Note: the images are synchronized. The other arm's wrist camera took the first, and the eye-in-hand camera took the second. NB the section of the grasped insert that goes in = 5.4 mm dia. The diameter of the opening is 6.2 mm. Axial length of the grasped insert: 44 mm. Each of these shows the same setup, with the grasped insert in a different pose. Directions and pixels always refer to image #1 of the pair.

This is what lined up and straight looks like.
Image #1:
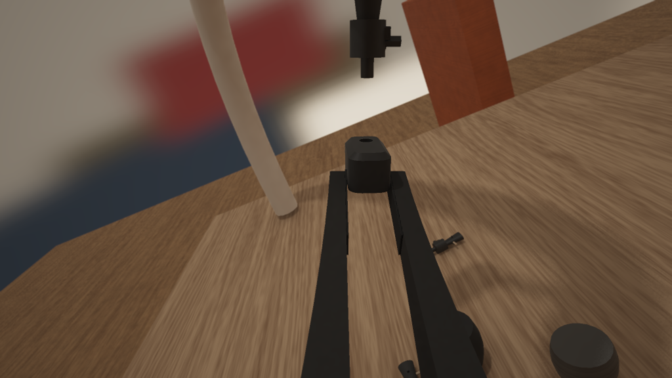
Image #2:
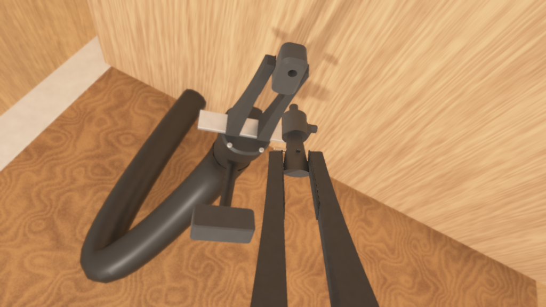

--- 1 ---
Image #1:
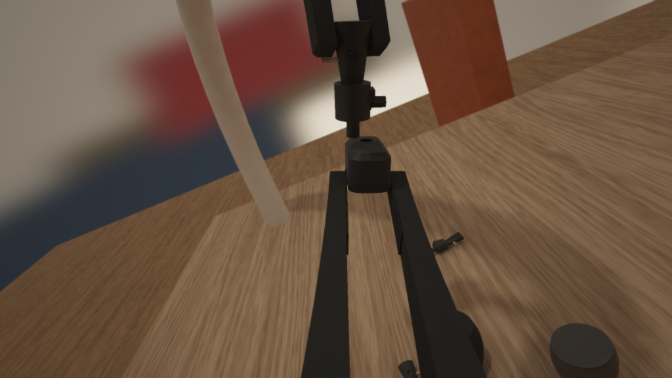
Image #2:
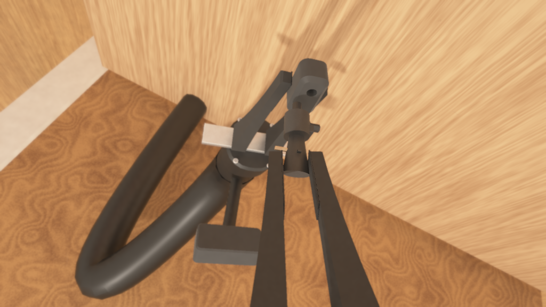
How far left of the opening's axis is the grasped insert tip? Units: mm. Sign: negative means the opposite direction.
5.6
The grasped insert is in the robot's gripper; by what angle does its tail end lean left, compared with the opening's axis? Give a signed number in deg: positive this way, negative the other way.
1
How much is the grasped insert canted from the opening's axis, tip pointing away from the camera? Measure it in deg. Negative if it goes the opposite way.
5
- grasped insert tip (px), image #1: [353, 136]
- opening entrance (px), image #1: [366, 140]
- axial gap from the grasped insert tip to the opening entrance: 3.7 mm
